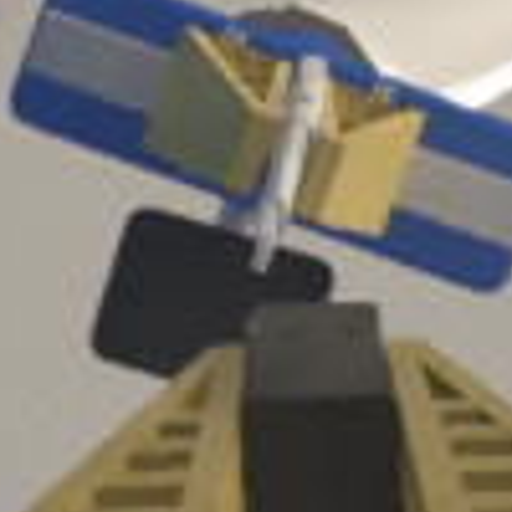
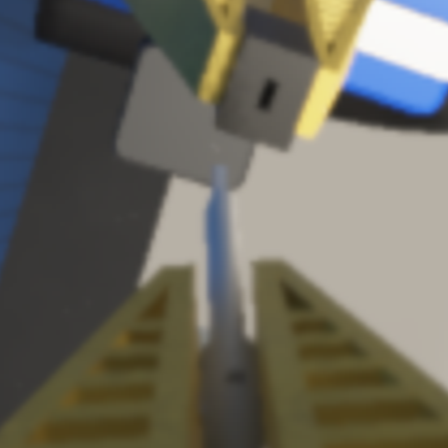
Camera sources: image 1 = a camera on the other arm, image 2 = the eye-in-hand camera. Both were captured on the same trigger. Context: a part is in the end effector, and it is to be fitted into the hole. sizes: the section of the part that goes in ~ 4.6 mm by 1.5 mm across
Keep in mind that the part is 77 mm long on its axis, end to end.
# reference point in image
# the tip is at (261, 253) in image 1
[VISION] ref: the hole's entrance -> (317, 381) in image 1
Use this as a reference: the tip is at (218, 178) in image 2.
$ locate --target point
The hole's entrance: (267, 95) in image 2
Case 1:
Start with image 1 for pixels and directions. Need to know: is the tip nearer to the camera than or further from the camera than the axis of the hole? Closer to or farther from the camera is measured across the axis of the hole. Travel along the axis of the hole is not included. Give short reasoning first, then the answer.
Tip at (261, 253), hole at (317, 381)
Gap along the axis ≈ 28.6 mm
Pushed straight in, it lands at (254, 320)
Its miss has a component of 59.5 px nearer to the camera
Scale that way ≈ 9.75 px/mm
Offset = 59.5 / 9.75 = 6.1 mm
Answer: nearer
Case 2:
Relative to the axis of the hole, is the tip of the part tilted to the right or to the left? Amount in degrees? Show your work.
Tip at (261, 253)
50 mm back along its center line: (299, 120)
If it were straight, that would be at (269, 177)
The difference has a component of 27.9 px to the right
At about 6.53 px/mm, that's 27.9 / 6.53 = 4.3 mm
Its back end leans asin(4.3 / 50) = 5° that way, so its tip points to the left
Answer: 5° left
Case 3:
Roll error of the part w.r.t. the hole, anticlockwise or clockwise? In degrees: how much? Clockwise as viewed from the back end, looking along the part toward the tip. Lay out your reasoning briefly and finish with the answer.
Across its tip, its midline runs from (255, 251) to (268, 254)
Matched to the hole, that would run from (255, 253) to (268, 253)
So it's rolled about 14° anticlockwise
Answer: 14° anticlockwise
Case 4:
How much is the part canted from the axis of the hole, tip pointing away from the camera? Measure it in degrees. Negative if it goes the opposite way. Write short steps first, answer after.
Tip at (261, 253)
50 mm back along its center line: (299, 120)
If it were straight, that would be at (269, 177)
The difference has a component of 59.3 px nearer to the camera
At about 6.45 px/mm, that's 59.3 / 6.45 = 9.2 mm
Its back end leans asin(9.2 / 50) = 11° that way, so its tip points further from the camera
Answer: 11
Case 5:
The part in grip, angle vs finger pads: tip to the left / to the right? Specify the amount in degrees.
0°
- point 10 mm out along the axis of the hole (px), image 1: (316, 351)
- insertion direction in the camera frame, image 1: [0.01, 0.13, -0.99]
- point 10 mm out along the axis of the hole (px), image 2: (270, 112)
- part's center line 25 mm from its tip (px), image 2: (224, 286)
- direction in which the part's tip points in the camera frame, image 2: [-0.03, -0.41, 0.91]
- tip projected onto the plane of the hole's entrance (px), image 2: (218, 120)
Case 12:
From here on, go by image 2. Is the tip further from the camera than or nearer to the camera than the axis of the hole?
further
